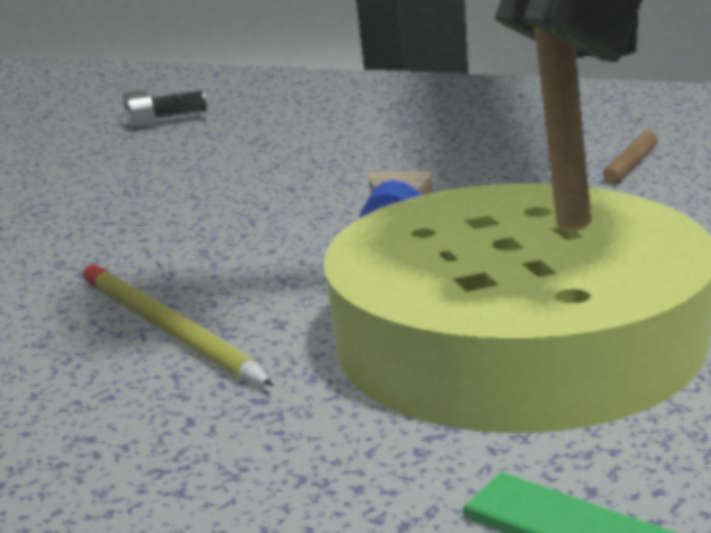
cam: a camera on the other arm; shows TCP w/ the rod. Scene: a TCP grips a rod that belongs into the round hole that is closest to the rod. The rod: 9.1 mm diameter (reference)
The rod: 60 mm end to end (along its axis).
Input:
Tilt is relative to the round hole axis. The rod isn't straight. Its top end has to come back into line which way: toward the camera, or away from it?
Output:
toward
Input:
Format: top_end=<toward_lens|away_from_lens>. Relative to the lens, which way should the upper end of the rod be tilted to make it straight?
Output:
top_end=toward_lens
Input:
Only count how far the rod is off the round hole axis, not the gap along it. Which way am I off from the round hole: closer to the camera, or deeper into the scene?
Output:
Closer to the camera.
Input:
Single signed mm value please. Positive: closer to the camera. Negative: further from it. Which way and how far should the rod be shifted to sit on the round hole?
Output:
-3
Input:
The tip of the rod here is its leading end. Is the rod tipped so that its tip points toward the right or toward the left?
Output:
Its tip points toward the right.
